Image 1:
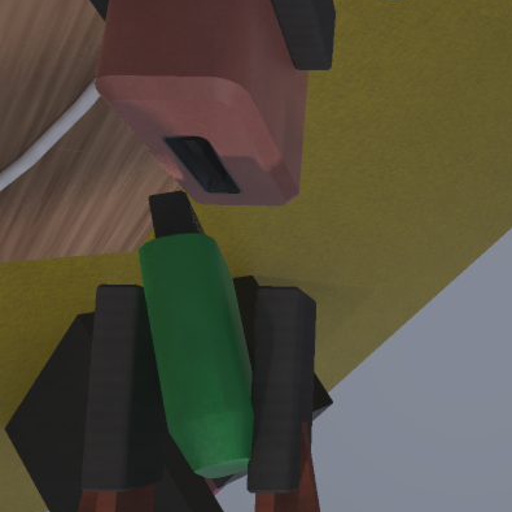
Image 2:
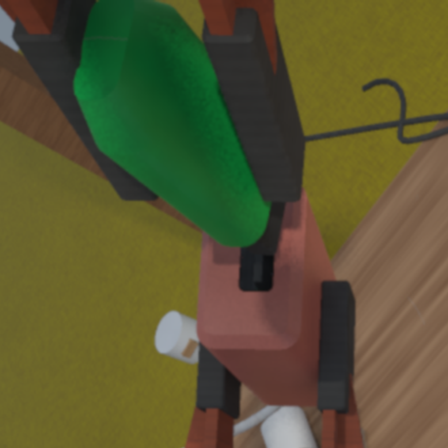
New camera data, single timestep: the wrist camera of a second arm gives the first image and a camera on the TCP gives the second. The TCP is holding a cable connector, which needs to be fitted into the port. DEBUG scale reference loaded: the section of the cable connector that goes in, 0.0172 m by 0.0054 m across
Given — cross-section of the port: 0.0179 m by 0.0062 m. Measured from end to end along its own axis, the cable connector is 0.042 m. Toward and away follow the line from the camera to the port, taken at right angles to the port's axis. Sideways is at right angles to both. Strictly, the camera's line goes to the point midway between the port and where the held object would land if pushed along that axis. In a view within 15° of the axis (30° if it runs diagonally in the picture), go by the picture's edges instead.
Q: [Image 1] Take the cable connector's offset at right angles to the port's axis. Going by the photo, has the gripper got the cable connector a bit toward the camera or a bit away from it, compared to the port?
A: A bit away from the camera, 4.9 mm.
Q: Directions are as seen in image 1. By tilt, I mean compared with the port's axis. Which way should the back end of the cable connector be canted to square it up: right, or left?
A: It should be canted left.
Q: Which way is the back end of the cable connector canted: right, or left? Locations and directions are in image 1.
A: It's canted right.
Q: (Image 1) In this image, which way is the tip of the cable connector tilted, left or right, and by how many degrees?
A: Left, 15 degrees
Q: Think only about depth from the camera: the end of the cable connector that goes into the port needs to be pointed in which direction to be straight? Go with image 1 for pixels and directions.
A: Toward the camera
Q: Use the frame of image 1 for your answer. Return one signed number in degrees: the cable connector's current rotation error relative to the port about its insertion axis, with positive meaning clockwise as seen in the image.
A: 9
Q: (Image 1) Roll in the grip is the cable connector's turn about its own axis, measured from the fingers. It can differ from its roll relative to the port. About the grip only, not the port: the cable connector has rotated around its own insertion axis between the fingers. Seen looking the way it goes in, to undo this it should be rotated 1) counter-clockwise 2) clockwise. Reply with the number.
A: 1
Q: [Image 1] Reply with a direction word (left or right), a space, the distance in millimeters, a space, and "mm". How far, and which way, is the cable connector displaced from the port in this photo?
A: left 2.9 mm
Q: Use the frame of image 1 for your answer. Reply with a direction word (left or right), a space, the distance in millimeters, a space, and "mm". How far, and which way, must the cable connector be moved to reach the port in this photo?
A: right 2.9 mm
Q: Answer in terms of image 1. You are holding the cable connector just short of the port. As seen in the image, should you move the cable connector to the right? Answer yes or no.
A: Yes
